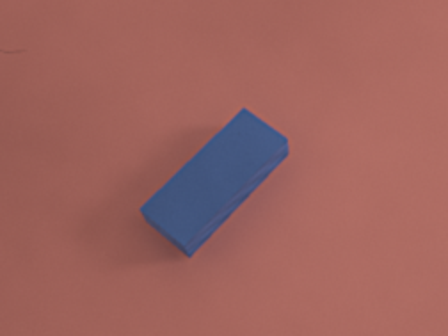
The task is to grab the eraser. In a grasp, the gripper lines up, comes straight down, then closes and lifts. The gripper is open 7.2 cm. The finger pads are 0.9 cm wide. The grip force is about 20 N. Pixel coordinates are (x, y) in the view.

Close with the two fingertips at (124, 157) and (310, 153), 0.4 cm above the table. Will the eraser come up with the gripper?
Yes
